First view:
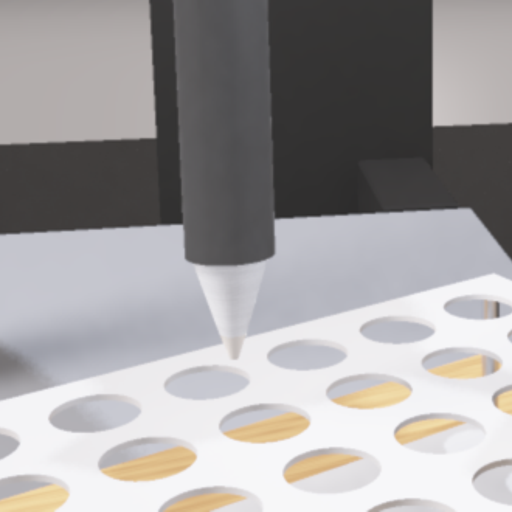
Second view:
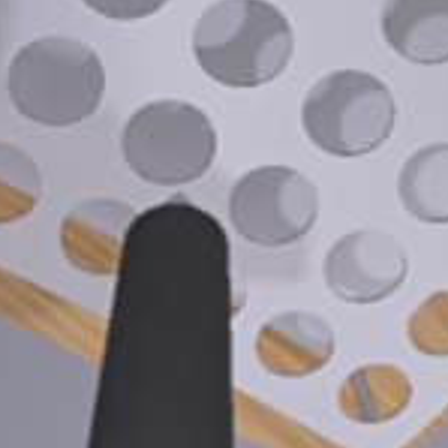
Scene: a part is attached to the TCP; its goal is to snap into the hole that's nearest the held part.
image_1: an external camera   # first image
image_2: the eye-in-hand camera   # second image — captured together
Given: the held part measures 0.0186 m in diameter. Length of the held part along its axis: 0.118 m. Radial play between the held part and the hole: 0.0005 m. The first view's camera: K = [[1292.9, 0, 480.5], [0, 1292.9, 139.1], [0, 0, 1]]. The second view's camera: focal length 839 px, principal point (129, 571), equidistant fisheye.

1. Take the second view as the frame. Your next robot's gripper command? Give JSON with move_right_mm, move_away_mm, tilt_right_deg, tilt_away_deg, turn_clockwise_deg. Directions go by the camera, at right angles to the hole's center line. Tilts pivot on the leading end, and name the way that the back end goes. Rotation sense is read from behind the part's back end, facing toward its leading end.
{"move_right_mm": -1.4, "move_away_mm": -6.0, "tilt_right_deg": 4, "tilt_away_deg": -2, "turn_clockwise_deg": 0}
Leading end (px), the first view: (234, 358)
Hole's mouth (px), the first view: (265, 422)
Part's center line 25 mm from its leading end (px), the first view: (229, 243)
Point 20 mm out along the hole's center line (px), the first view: (262, 334)
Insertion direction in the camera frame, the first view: [-0.01, 0.97, 0.23]
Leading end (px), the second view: (180, 195)
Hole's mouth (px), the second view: (169, 143)
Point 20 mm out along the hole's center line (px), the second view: (171, 178)
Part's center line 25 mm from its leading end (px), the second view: (175, 256)
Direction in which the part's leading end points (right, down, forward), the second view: [0.08, -0.78, 0.62]
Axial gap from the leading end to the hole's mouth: 14.4 mm
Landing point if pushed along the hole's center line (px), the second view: (177, 168)
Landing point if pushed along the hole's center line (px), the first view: (236, 422)
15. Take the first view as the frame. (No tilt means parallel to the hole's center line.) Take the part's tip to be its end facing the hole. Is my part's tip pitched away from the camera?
No.
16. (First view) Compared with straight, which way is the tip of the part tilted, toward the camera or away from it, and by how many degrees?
Toward the camera, 4°
